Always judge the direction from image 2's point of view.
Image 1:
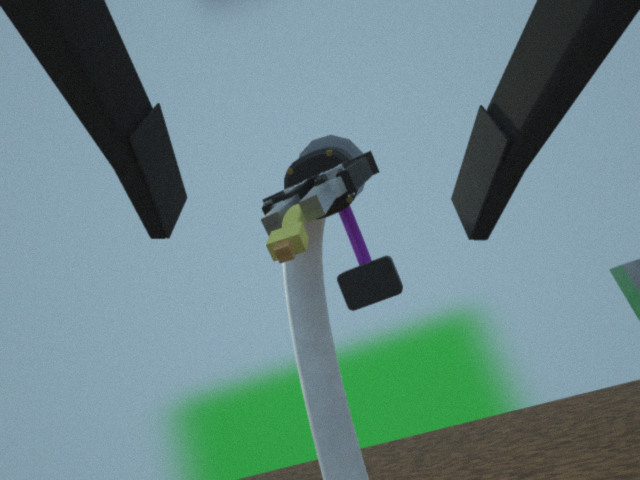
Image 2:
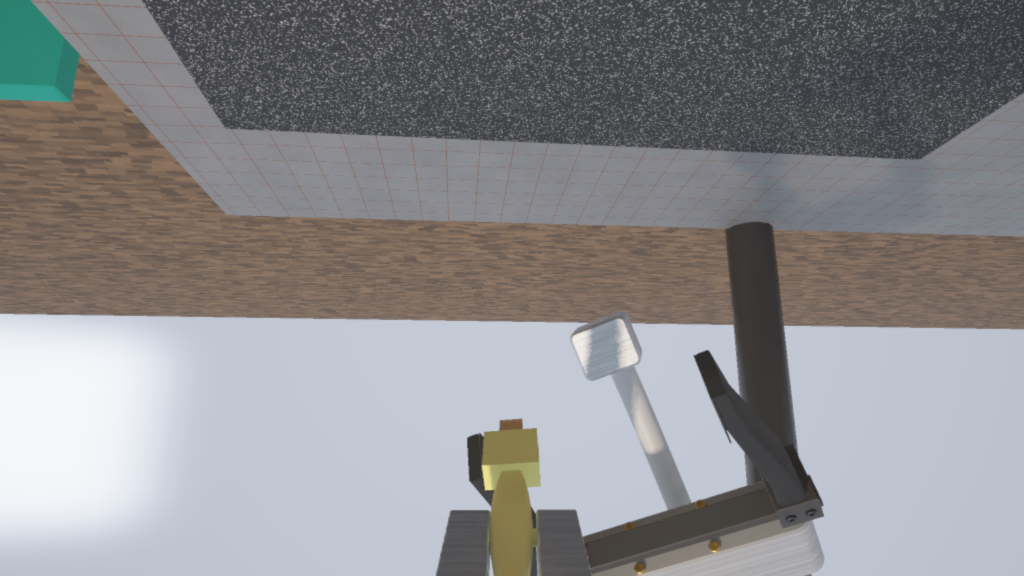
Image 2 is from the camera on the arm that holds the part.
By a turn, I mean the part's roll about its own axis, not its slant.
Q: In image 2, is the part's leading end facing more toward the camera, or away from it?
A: Away
